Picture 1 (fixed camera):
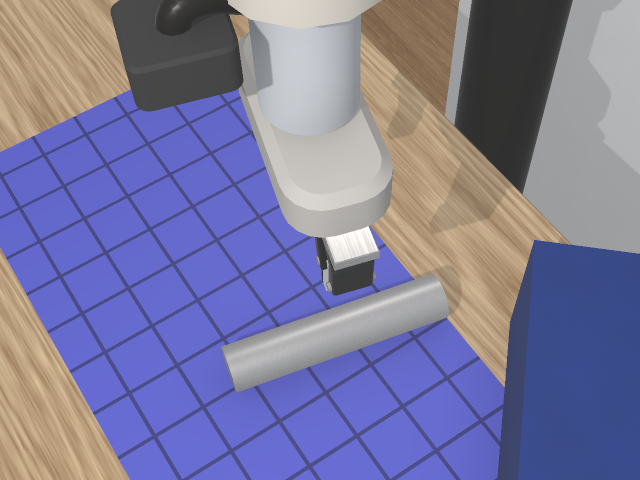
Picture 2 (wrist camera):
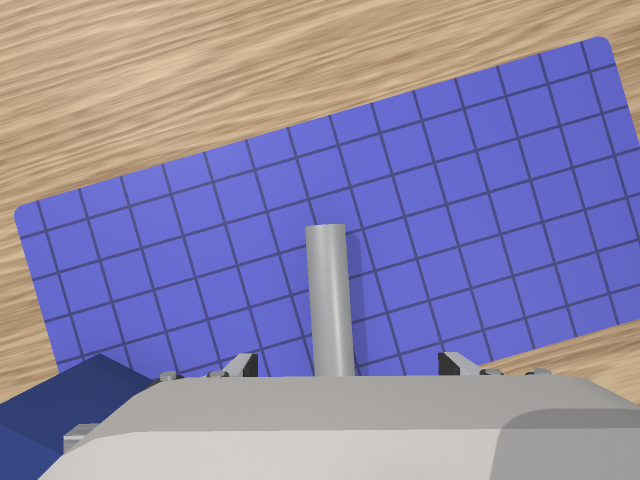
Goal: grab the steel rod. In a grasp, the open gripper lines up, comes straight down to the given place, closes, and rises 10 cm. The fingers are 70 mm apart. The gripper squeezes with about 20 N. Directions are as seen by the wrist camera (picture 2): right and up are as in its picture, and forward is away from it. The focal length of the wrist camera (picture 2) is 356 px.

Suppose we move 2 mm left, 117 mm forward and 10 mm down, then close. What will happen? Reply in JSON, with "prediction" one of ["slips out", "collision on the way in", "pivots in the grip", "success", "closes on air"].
{"prediction": "slips out"}

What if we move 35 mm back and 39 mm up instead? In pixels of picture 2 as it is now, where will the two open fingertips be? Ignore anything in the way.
(237, 284) and (477, 282)

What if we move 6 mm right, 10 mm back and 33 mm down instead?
(269, 474) and (463, 473)
